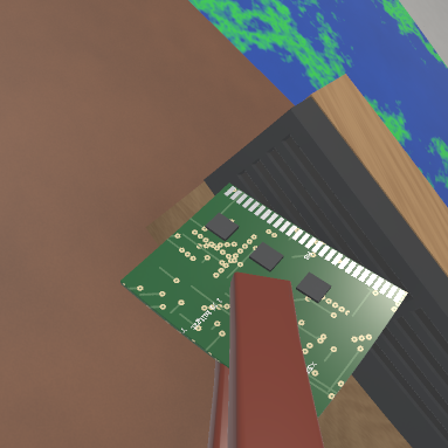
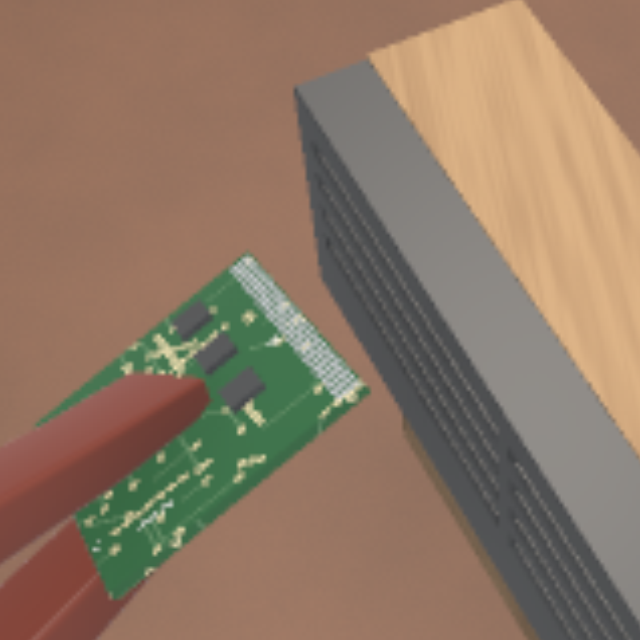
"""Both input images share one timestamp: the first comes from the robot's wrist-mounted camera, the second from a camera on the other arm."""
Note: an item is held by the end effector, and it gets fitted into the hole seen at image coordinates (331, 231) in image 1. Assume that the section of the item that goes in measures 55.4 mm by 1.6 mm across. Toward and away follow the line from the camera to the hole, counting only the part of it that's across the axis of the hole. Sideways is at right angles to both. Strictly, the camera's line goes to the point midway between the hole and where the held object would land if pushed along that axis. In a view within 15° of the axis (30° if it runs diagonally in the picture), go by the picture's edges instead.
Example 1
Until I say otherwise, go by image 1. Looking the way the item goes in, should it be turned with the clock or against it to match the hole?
With it
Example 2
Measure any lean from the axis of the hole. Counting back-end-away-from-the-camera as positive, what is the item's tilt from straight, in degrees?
19 degrees
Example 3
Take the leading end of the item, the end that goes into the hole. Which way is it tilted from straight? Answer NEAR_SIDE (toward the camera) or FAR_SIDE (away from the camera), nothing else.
NEAR_SIDE
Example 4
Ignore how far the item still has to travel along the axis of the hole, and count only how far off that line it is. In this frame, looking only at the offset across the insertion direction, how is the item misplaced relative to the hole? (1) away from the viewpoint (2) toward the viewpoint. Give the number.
2
